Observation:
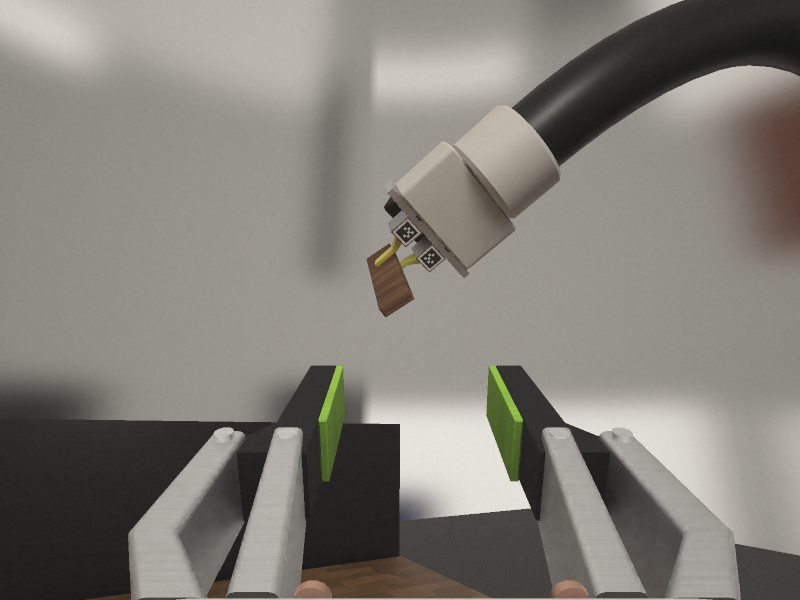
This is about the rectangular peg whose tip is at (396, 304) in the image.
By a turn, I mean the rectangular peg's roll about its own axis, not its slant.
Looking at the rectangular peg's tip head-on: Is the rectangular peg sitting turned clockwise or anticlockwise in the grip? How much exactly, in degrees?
8 degrees clockwise
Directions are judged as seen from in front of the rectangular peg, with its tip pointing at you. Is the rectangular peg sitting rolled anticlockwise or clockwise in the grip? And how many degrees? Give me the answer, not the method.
8 degrees clockwise
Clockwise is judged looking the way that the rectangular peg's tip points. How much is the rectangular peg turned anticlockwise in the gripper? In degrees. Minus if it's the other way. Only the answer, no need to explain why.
8
